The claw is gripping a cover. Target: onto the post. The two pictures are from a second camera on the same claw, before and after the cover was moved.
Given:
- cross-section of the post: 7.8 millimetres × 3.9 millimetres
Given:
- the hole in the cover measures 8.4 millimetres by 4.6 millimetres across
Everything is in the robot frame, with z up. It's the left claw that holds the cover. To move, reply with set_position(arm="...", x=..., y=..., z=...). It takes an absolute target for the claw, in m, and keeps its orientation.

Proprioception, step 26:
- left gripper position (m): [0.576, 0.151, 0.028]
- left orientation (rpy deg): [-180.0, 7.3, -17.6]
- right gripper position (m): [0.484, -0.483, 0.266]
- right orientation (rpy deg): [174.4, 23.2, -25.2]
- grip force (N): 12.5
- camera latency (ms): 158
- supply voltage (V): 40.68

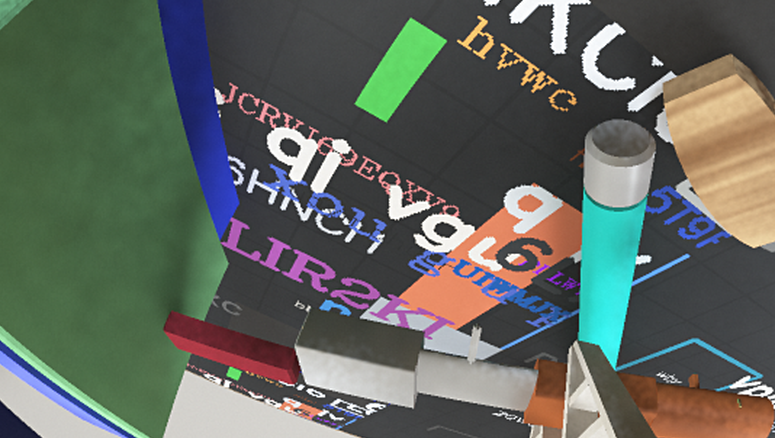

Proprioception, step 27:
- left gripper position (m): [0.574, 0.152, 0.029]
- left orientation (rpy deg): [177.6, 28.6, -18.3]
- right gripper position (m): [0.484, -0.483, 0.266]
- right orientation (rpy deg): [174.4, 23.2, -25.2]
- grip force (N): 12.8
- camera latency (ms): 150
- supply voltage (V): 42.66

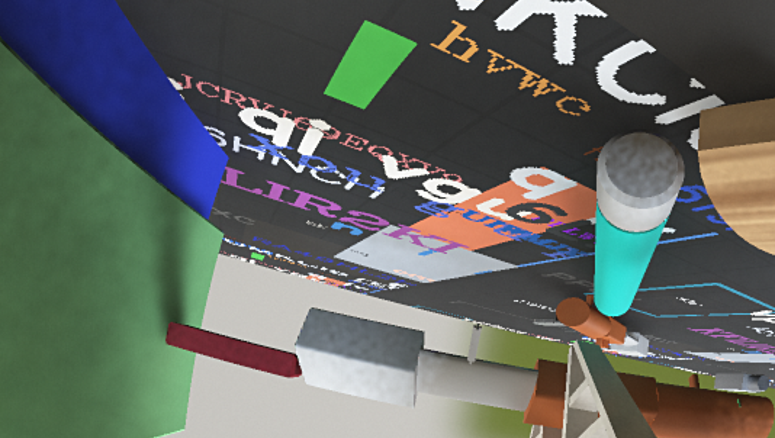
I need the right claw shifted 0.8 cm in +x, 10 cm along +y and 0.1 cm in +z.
set_position(arm="right", x=0.492, y=-0.383, z=0.267)

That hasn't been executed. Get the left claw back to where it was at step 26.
set_position(arm="left", x=0.576, y=0.151, z=0.028)
